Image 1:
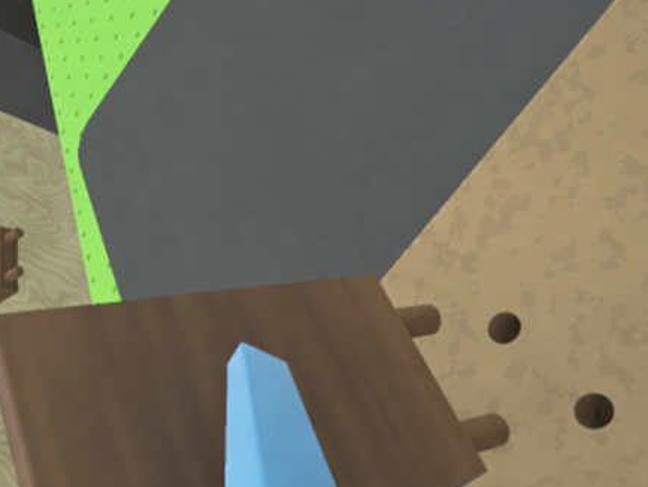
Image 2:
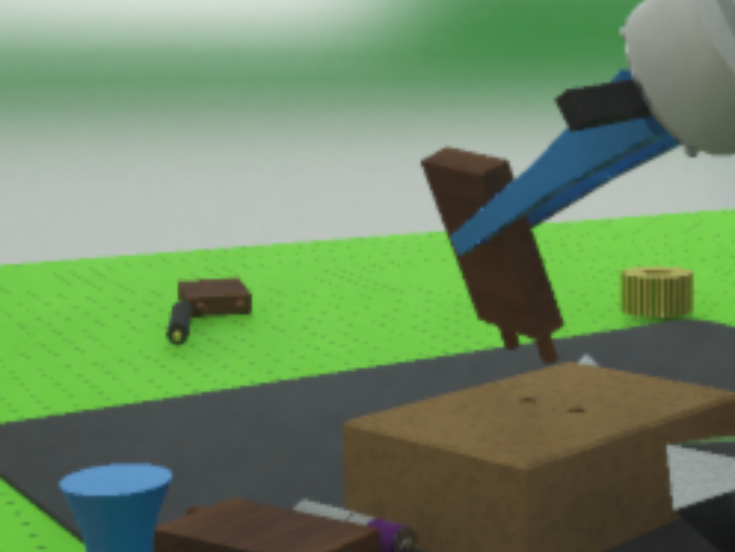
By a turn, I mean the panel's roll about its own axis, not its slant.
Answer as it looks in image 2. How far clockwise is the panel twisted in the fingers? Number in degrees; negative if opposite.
+17.6
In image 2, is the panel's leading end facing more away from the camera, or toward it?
away
